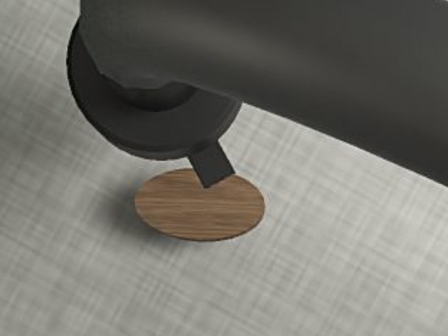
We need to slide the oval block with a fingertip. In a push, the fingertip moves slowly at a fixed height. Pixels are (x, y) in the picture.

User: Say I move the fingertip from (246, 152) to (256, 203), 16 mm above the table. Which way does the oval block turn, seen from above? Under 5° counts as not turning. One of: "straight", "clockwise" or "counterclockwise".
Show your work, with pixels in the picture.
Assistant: In the picture, it goes mostly down.
The center of mass is at (201, 205).
The push's line passes right of the center of mass.
Pushing down, right of the center of mass, turns it clockwise.
Answer: clockwise
